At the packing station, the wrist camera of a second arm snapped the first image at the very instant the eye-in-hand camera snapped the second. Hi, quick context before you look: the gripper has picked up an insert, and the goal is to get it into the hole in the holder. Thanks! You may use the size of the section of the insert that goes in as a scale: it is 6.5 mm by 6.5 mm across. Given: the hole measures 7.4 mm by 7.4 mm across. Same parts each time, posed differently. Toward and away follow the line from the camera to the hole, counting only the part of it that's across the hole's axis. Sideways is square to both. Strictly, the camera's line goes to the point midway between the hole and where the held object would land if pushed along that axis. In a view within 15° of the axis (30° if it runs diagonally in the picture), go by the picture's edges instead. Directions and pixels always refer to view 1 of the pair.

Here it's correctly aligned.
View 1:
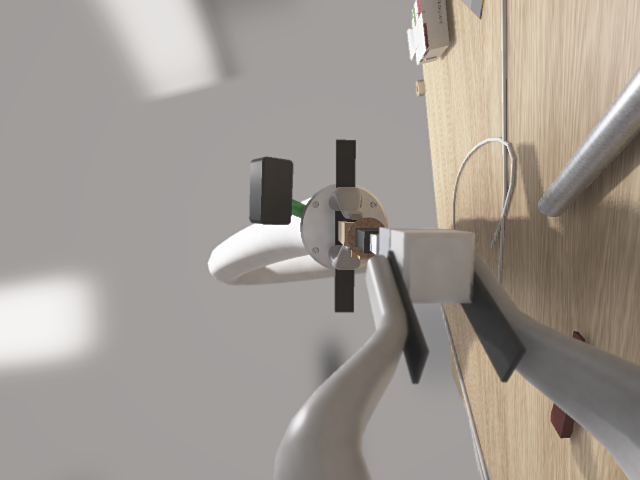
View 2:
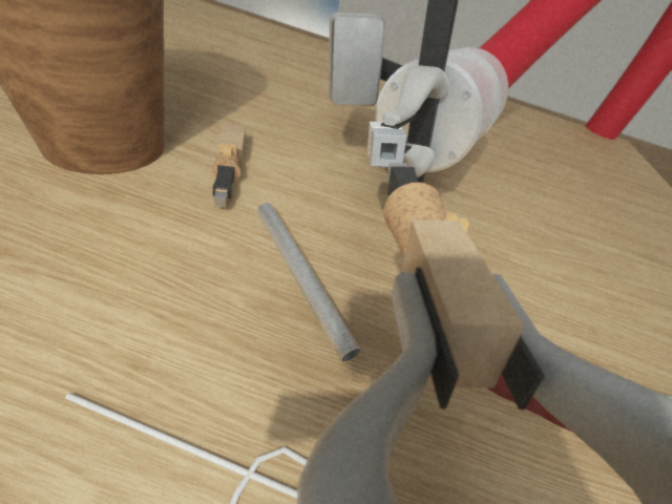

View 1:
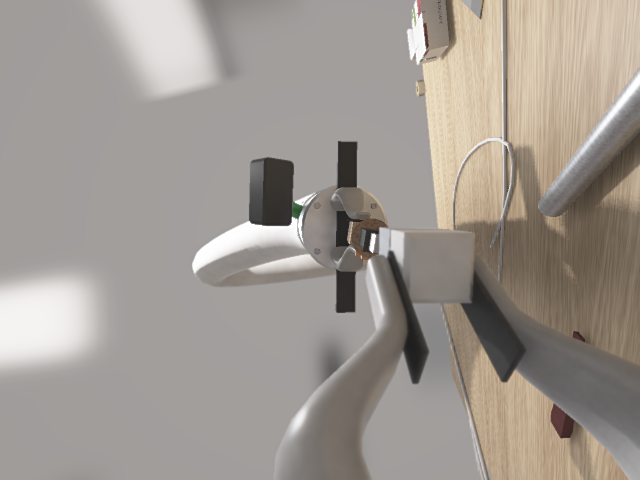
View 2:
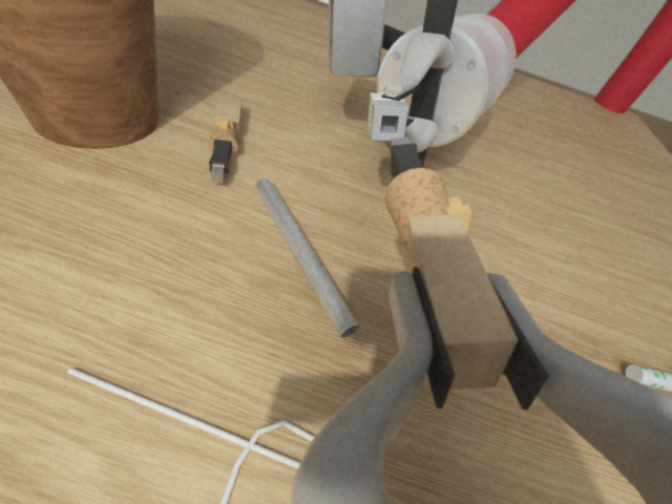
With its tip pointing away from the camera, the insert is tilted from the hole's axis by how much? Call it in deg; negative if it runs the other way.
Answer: -4

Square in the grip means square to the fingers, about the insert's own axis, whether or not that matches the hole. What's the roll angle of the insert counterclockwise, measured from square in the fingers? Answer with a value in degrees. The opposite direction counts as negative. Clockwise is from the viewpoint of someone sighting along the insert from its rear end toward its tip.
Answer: 8

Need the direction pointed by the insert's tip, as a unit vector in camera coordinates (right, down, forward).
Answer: [-0.03, 0.07, -1.00]

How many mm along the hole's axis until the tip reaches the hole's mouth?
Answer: 26 mm

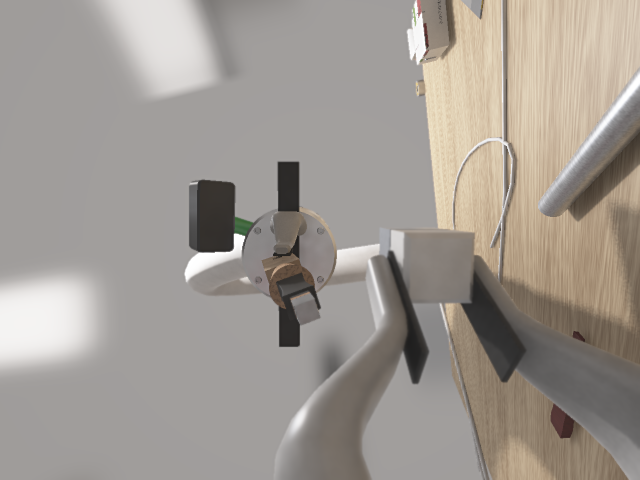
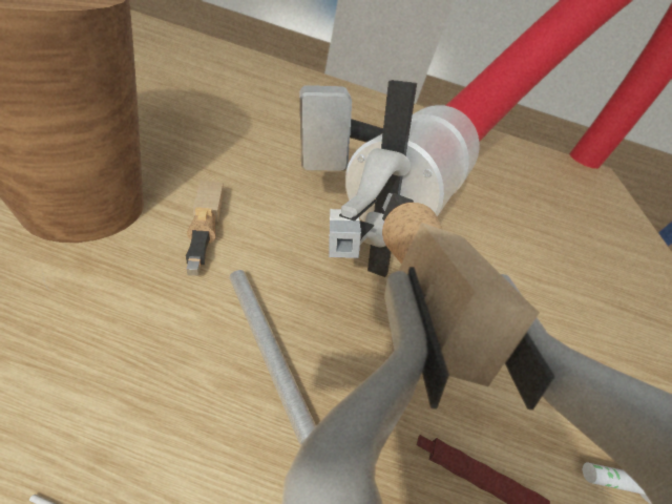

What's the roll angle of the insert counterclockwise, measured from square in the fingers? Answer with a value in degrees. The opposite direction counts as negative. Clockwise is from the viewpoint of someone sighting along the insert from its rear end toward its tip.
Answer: -18

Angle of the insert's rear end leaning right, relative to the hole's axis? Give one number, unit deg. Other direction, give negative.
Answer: -9

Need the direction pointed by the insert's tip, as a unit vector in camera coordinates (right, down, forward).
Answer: [0.23, 0.08, -0.97]

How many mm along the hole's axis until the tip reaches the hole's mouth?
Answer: 7 mm
